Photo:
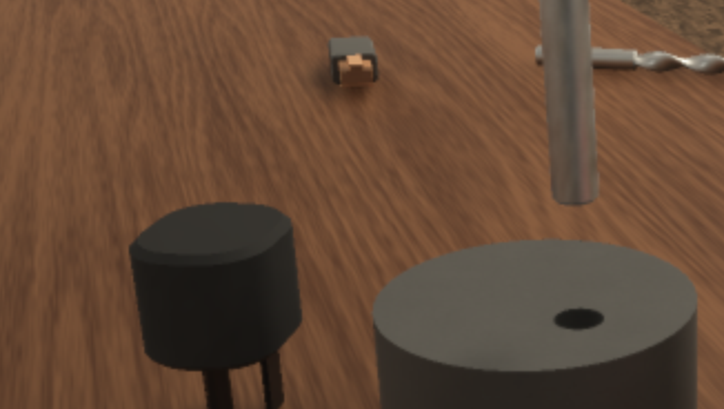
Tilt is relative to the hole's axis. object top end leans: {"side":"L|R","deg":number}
{"side":"L","deg":2}

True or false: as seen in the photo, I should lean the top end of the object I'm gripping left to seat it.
False
